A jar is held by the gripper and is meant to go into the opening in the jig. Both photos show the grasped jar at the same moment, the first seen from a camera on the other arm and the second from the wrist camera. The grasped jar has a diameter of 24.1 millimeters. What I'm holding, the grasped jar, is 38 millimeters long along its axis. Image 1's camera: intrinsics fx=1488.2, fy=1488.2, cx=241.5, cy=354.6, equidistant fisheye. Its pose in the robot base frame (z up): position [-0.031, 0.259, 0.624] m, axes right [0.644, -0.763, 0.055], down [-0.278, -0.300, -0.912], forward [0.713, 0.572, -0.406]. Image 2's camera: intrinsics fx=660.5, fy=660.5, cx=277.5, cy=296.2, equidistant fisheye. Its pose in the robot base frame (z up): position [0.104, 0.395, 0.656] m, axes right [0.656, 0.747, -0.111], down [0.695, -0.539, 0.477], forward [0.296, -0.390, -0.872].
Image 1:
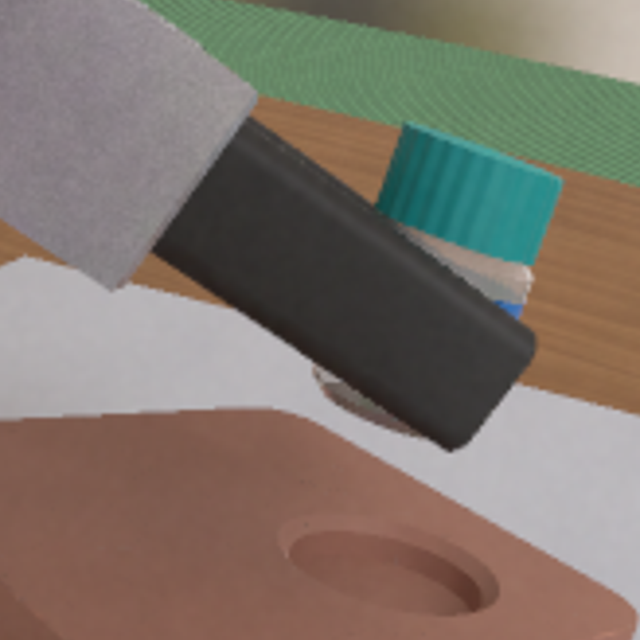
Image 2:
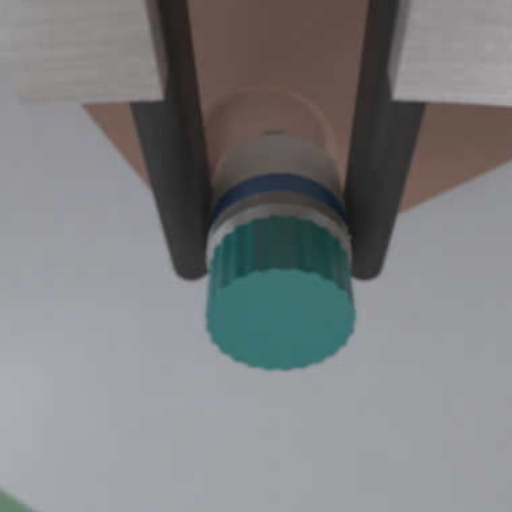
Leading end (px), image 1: [389, 411]
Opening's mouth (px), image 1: [389, 561]
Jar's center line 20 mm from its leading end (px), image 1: [439, 276]
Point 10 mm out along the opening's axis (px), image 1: [408, 497]
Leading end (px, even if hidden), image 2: [276, 178]
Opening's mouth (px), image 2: [263, 151]
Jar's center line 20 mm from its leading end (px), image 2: [278, 245]
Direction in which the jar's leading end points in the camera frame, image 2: [-0.02, -0.71, 0.70]
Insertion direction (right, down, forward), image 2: [0.00, -0.63, 0.77]
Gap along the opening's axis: 21.0 mm
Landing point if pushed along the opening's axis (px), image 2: [277, 132]
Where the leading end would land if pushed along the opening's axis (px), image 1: [352, 548]

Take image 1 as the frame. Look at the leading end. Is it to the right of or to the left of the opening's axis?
Left

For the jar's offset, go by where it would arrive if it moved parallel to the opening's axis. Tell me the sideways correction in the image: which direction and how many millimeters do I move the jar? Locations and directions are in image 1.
Right, 5.6 mm

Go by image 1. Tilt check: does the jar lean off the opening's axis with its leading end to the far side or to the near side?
Near side

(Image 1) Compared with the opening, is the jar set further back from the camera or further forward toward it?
Further back

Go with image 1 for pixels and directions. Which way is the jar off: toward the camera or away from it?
Away from the camera, 1.2 mm.

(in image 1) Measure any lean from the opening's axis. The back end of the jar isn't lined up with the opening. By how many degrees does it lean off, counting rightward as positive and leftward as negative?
+5°

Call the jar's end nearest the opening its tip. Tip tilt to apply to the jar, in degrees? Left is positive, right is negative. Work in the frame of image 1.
-5°

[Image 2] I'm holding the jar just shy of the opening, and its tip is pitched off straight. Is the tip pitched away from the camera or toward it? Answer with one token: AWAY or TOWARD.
TOWARD

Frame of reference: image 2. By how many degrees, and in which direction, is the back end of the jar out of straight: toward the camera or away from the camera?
6°, away from the camera
